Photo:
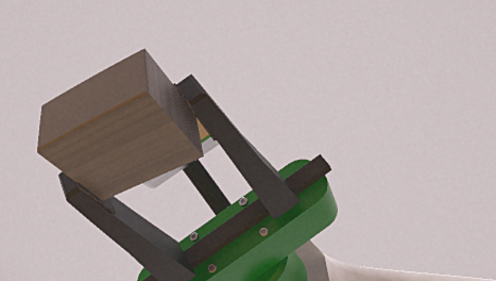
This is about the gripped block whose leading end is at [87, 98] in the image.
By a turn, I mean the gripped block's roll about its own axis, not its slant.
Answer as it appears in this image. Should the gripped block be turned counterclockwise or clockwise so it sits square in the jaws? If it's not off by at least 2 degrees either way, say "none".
counterclockwise
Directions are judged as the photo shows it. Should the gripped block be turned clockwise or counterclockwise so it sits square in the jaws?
counterclockwise
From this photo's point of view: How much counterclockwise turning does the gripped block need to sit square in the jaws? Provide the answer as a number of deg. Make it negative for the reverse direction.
+17.4
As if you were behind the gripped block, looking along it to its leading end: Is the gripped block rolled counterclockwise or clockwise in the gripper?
counterclockwise
